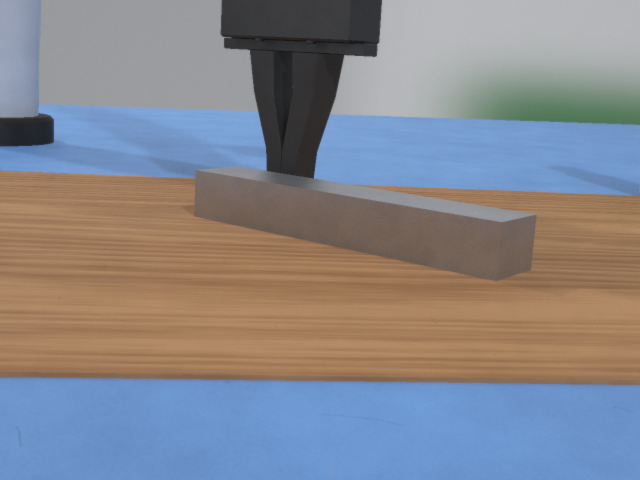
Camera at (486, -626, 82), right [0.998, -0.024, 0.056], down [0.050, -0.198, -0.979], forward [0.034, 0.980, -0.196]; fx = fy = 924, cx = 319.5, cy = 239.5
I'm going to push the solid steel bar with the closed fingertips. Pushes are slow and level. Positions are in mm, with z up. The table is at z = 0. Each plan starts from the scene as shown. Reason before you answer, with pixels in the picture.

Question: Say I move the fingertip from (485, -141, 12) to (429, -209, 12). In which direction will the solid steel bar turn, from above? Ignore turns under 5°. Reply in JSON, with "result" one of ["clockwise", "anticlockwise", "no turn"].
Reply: Center of mass: (348, 215)
Path: (289, 189) to (164, 204)
Looking along the push, its line passes 67 mm right of the center of mass.
Pushing on the right turns it counterclockwise.
Answer: {"result": "anticlockwise"}

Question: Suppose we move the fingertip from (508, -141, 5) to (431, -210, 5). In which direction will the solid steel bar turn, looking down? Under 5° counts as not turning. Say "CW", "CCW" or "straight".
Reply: Center of mass: (348, 215)
Path: (330, 202) to (168, 218)
Looking along the push, its line passes 58 mm right of the center of mass.
Pushing on the right turns it counterclockwise.
Answer: CCW

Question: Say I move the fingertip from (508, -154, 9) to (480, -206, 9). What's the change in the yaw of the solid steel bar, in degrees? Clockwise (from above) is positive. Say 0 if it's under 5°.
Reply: Center of mass: (348, 215)
Path: (333, 200) to (277, 215)
Looking along the push, its line passes 32 mm right of the center of mass.
Pushing on the right turns it counterclockwise.
Answer: -24

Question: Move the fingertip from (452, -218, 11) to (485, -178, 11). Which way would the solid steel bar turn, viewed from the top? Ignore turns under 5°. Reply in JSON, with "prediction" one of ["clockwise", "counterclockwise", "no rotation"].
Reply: Center of mass: (348, 215)
Path: (212, 211) to (288, 201)
Looking along the push, its line passes 44 mm left of the center of mass.
Pushing on the left turns it clockwise.
Answer: {"prediction": "clockwise"}

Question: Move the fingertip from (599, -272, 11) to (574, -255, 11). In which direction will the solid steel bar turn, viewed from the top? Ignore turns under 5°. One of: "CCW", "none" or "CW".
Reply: Center of mass: (348, 215)
Path: (574, 253) to (503, 242)
The line of the push goes through the center of mass.
That leaves almost no lever to turn it.
Answer: none

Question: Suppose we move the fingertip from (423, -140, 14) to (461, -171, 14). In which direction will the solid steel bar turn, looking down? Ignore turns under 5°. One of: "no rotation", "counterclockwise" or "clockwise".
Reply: Center of mass: (348, 215)
Path: (172, 178) to (239, 191)
The line of the push goes through the center of mass.
That leaves almost no lever to turn it.
Answer: no rotation
